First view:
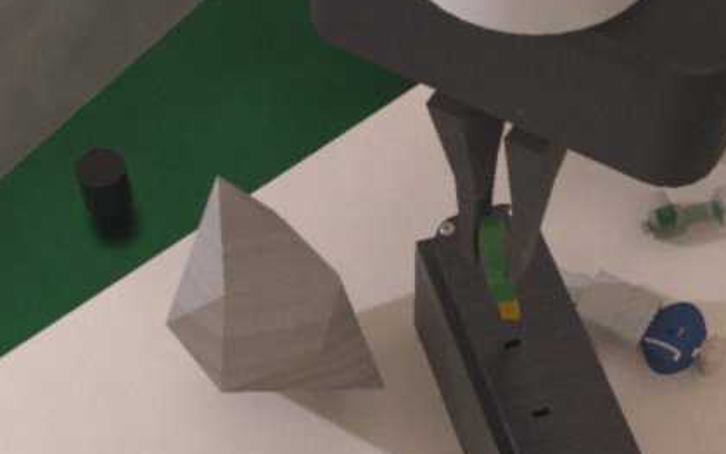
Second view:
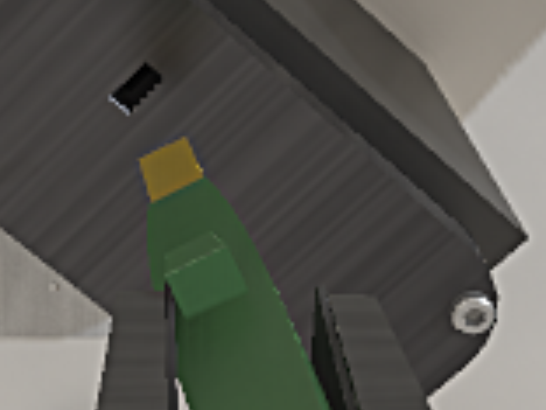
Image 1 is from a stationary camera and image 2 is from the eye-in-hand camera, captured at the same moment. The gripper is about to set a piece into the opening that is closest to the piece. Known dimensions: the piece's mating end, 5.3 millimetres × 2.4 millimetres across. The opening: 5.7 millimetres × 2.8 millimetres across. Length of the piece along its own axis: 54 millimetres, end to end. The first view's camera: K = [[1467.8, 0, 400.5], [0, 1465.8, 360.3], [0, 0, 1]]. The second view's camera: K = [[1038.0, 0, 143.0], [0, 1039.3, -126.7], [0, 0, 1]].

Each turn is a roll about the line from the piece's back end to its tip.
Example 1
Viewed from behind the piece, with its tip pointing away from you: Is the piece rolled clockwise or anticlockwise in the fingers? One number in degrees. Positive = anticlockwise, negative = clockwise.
25

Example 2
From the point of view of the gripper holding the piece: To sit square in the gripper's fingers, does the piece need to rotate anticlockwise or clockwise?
Clockwise

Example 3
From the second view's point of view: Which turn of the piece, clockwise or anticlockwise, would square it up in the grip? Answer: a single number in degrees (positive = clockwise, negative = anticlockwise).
25
